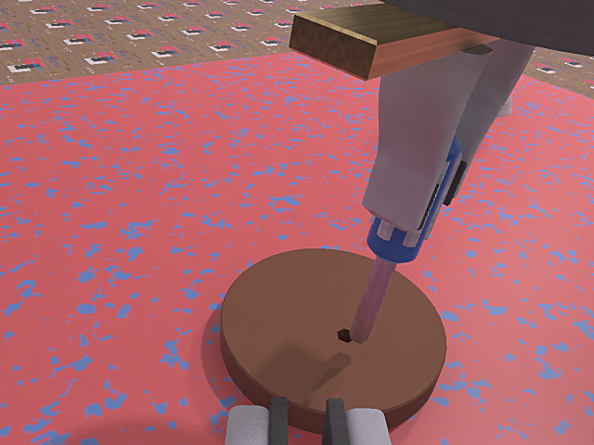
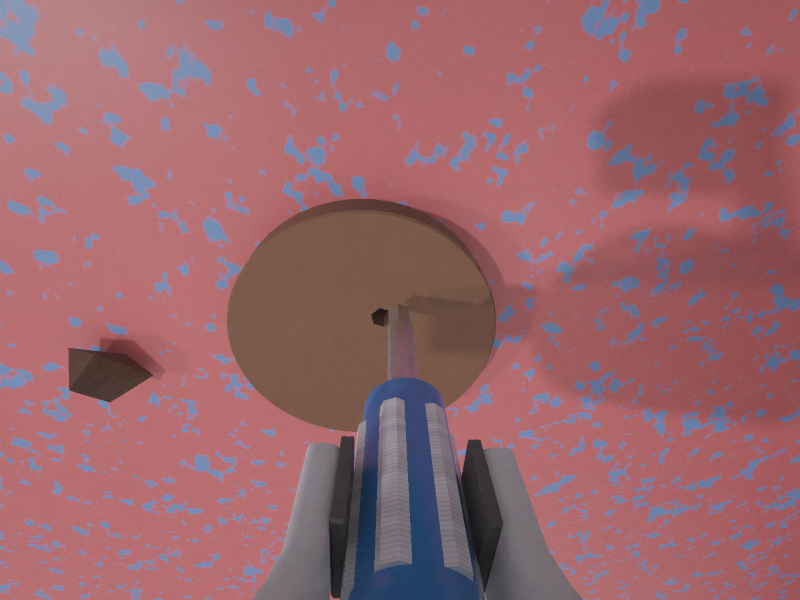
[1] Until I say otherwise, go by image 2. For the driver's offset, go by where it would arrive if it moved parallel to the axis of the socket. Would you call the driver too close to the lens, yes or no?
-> Yes
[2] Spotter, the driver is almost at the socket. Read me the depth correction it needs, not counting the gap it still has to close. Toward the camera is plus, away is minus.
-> -6.5 mm
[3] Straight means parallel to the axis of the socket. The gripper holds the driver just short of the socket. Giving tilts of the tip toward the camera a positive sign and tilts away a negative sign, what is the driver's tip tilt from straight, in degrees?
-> -4°
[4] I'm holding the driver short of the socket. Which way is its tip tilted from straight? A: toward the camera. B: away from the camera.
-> B
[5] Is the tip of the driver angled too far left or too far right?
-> Too far right
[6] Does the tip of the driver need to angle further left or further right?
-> Further left
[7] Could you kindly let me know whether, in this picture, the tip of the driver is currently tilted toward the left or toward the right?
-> The tip is tilted toward the right.
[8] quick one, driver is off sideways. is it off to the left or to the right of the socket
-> to the right
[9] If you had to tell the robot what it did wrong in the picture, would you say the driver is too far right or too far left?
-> I'd say it's too far right.
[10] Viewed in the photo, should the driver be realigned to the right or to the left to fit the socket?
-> Left
